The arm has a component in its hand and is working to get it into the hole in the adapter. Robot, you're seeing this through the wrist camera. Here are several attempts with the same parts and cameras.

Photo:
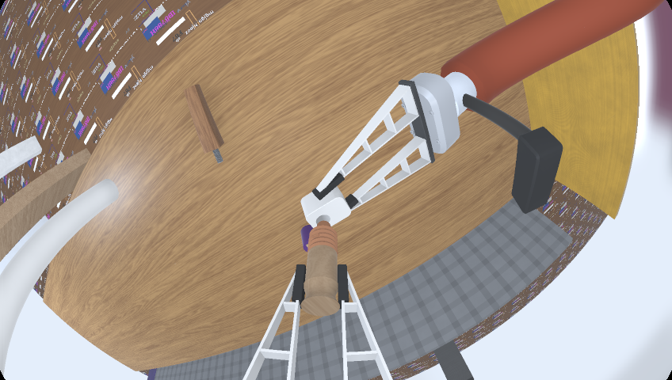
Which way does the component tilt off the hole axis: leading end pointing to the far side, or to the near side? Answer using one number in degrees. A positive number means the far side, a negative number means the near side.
11
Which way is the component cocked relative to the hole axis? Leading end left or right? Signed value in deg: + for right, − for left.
14
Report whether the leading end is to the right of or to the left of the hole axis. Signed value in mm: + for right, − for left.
-1.1
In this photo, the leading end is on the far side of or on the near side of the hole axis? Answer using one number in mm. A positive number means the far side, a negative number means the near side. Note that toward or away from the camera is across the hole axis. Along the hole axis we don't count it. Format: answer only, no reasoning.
-4.3
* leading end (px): (323, 225)
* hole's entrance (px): (323, 220)
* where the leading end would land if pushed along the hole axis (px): (320, 217)

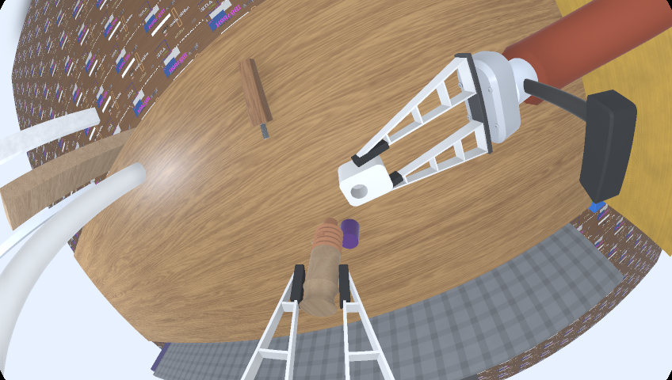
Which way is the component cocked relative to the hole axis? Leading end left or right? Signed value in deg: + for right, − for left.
7
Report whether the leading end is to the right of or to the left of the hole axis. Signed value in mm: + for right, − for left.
-23.4
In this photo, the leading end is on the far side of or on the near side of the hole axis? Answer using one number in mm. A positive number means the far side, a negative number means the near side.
24.9
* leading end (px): (330, 222)
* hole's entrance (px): (359, 191)
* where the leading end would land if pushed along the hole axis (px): (330, 222)

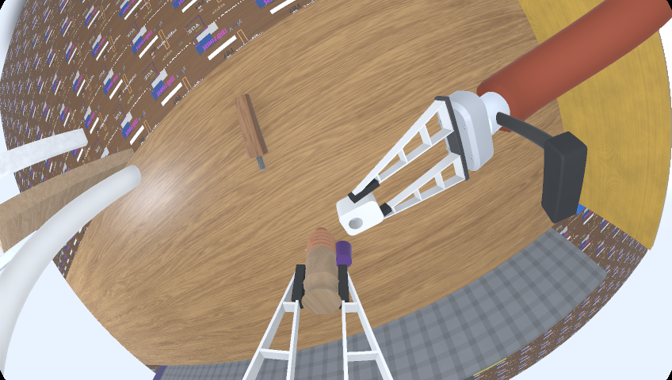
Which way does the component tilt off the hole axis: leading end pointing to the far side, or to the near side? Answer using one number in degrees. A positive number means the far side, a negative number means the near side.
9
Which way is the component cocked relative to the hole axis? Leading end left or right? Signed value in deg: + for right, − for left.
2
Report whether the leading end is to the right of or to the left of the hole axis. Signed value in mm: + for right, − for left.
-29.0
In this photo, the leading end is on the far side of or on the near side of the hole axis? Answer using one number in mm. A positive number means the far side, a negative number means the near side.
-6.2
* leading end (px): (321, 232)
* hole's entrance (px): (355, 223)
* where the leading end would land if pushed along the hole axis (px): (320, 225)

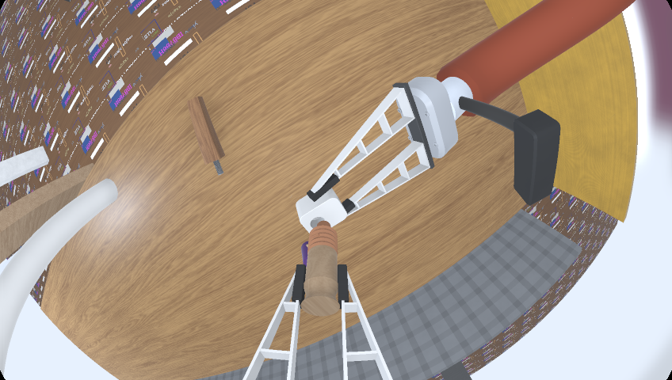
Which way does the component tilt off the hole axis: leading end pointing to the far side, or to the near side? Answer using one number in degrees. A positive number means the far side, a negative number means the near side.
4
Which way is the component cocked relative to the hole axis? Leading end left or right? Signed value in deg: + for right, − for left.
15
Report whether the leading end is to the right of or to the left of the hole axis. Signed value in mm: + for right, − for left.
3.6
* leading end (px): (323, 225)
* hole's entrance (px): (317, 223)
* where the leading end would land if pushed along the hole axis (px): (322, 222)

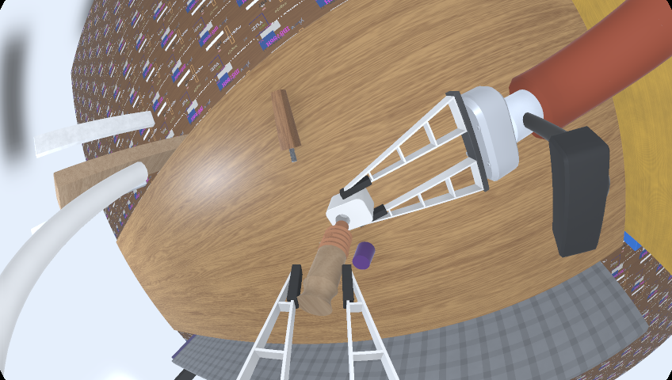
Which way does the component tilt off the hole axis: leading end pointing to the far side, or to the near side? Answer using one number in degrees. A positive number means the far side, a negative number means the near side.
-2
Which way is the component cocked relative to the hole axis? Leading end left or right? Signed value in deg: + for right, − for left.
3
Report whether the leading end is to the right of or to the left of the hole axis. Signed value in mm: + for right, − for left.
0.6
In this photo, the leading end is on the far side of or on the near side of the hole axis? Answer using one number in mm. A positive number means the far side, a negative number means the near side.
-3.9
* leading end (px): (342, 225)
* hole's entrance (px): (342, 220)
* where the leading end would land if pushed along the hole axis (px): (344, 216)

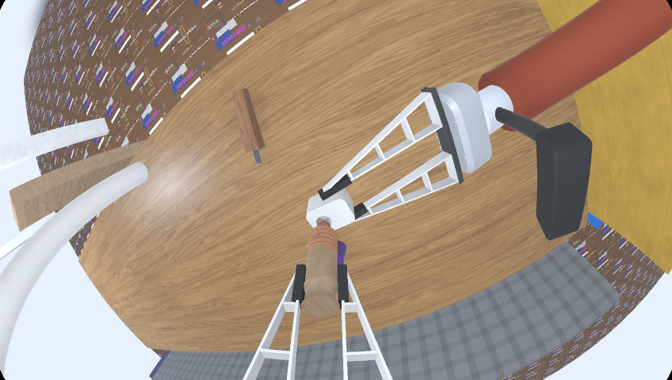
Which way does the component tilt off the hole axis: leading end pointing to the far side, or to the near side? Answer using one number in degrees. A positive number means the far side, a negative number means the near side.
0
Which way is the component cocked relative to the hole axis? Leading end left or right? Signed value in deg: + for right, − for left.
0
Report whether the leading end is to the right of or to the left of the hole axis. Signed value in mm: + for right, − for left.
0.0
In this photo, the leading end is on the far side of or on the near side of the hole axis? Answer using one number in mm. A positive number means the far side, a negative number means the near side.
0.0
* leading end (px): (323, 225)
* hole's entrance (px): (323, 222)
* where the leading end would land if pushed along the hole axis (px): (323, 222)

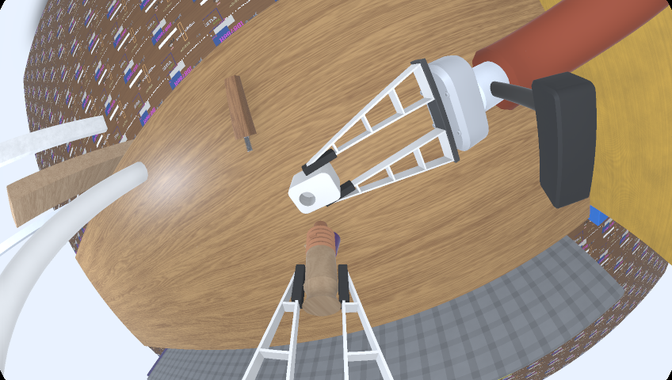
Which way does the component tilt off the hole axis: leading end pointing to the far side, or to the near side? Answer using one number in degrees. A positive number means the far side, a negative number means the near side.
0
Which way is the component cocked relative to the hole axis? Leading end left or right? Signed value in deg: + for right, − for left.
-3
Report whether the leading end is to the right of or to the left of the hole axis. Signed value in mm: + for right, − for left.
12.1
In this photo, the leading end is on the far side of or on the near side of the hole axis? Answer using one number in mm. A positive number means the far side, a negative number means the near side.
21.1
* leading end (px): (320, 225)
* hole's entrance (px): (307, 199)
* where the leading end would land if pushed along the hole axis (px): (320, 223)

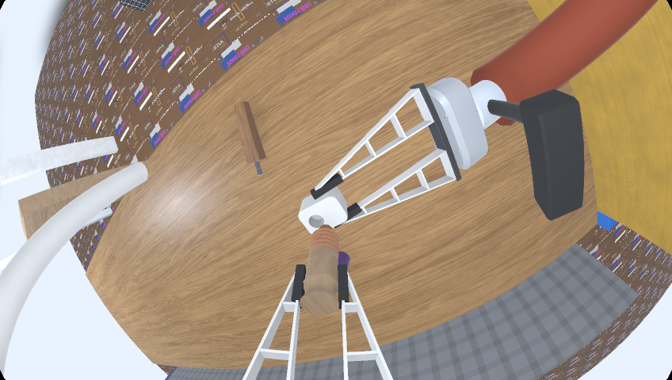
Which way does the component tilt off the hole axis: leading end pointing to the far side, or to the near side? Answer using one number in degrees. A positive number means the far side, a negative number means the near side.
0
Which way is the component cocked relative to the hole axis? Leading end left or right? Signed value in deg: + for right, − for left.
0
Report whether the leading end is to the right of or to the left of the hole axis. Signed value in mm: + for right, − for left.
8.0
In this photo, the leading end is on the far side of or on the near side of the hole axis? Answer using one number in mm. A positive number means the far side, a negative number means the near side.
5.1
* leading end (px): (325, 229)
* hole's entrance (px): (316, 221)
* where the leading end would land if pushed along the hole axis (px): (325, 228)
